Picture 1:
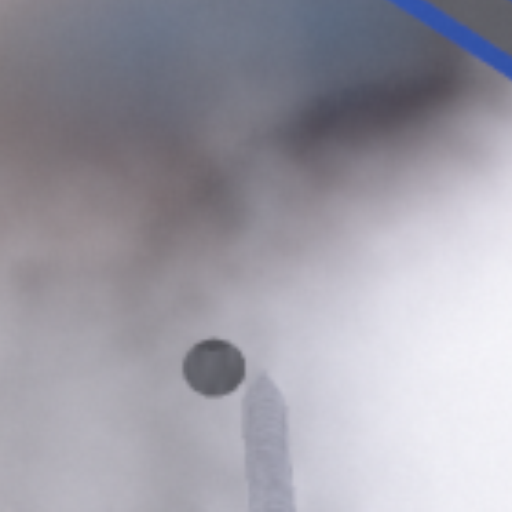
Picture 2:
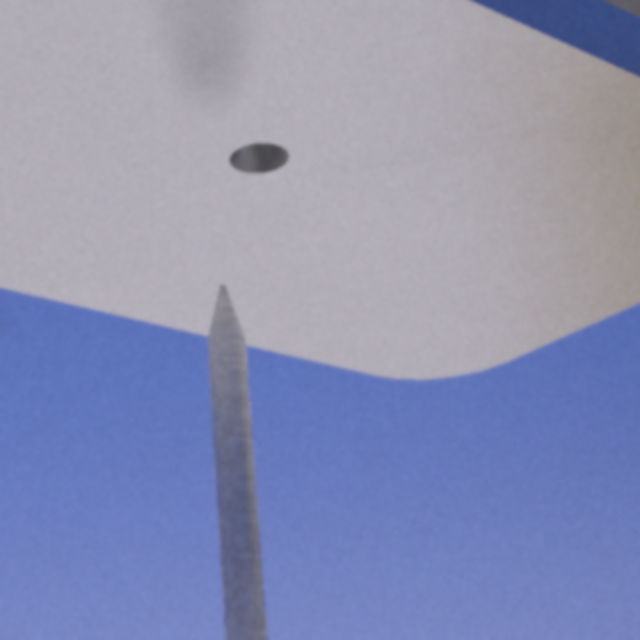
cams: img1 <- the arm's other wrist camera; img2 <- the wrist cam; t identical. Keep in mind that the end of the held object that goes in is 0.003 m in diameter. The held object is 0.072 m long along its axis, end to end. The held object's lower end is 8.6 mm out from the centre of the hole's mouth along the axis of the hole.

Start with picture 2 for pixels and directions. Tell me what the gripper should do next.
Swing the held object's rear end 4° closer to the camera, pivoting on its tip. Move the held object 3.7 mm right and 4.7 mm closer to the camera. Then slide it straight in.
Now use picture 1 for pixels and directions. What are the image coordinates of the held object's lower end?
[262, 371]
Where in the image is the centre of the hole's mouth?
[214, 368]
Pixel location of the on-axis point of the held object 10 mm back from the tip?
[267, 448]
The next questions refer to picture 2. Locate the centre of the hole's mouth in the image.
[259, 158]
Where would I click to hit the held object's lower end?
[222, 285]
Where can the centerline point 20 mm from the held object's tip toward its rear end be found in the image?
[240, 548]
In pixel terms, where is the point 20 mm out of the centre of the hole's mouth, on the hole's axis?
[280, 400]
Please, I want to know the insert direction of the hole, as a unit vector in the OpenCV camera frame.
[-0.04, -0.84, 0.54]
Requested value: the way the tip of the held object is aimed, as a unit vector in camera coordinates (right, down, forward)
[-0.05, -0.87, 0.49]
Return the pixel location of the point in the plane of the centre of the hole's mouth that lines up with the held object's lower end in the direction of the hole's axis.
[216, 190]
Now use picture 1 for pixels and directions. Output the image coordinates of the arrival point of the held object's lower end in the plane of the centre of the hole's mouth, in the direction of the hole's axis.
[257, 307]
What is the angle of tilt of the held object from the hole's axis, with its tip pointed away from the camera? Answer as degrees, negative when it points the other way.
4
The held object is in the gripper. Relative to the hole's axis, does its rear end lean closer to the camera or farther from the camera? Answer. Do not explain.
closer
